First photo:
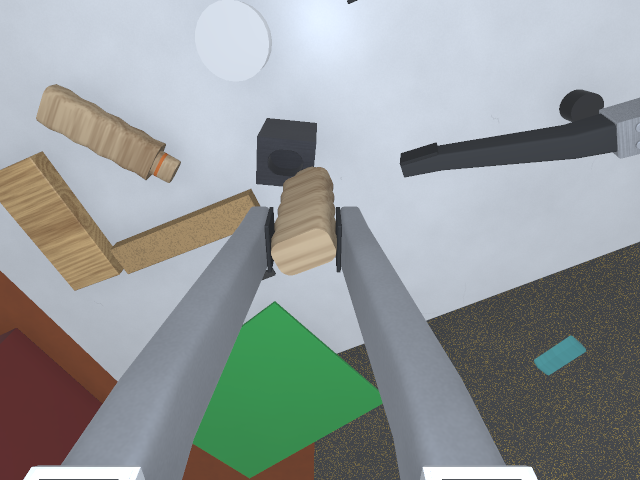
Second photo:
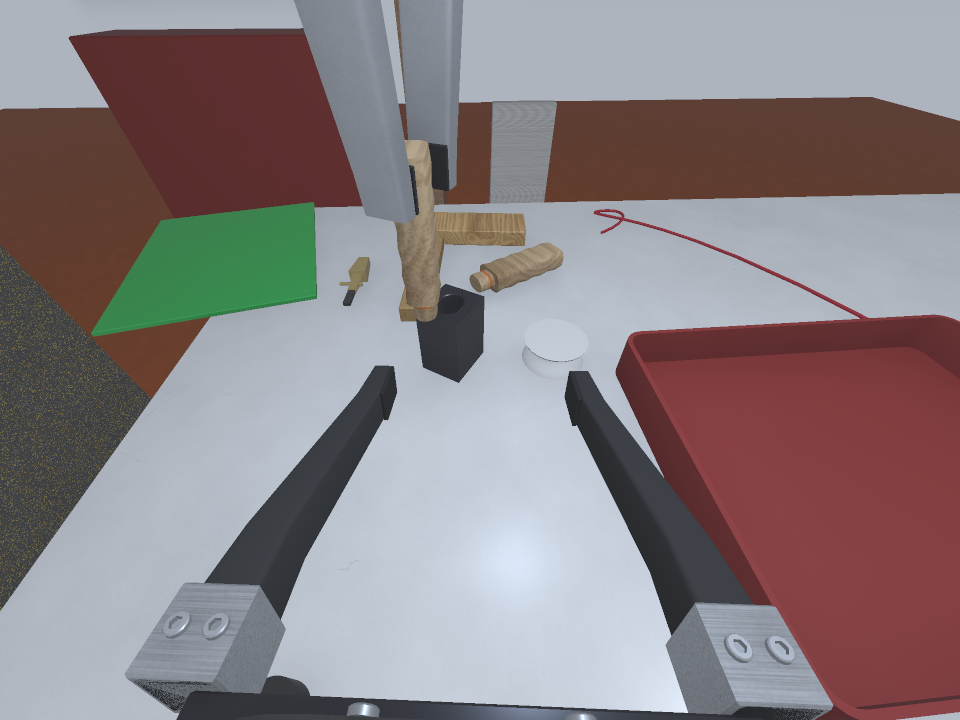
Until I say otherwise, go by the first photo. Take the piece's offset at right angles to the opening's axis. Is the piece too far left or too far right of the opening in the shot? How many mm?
Right, 13.4 mm
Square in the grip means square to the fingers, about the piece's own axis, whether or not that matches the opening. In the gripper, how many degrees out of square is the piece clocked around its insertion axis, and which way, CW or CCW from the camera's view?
24° CCW
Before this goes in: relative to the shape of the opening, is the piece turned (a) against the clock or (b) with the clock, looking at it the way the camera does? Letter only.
a
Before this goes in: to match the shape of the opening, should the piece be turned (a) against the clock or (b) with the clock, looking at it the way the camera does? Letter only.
b
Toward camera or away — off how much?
6.0 mm away from the camera.
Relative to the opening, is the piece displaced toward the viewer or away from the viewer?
Away from the viewer
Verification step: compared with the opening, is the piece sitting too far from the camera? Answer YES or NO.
YES
